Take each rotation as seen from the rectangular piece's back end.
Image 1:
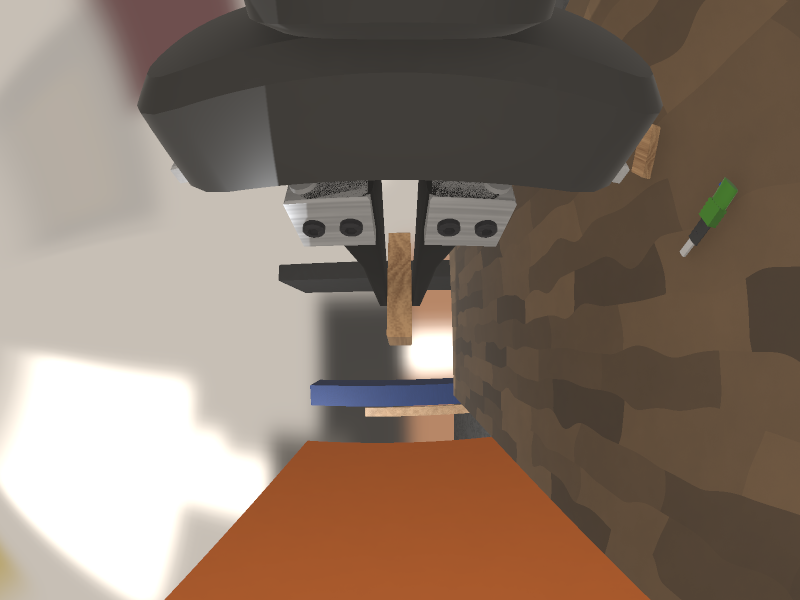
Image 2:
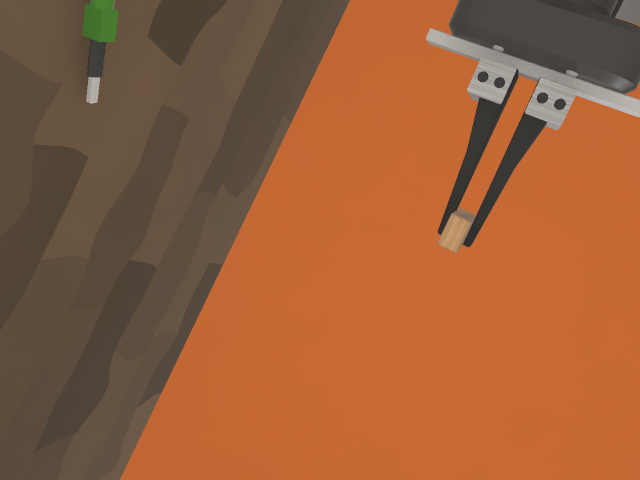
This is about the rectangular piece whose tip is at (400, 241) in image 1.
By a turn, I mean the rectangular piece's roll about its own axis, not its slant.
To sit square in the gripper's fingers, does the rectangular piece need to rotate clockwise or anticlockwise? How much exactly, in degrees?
Clockwise, 1.7°
